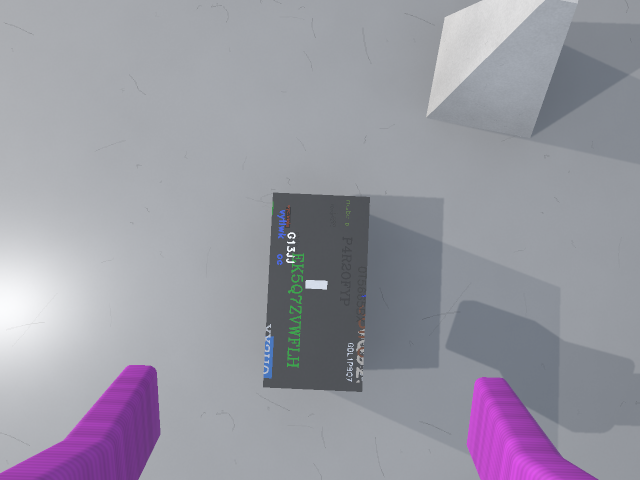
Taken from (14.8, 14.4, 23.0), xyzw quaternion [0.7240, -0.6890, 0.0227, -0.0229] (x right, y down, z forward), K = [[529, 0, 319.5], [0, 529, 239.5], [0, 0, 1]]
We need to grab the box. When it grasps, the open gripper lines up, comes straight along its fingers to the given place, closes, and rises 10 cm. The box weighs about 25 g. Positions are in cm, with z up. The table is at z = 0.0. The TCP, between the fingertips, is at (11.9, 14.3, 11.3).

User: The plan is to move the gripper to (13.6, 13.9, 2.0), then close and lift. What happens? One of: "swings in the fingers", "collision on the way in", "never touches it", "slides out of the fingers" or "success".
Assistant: success

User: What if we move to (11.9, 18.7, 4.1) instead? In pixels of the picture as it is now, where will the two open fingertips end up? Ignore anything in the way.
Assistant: (96, 347) and (288, 354)

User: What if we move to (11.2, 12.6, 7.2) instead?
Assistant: (257, 397) and (488, 405)

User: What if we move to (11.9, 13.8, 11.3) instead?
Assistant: (180, 404) and (492, 415)
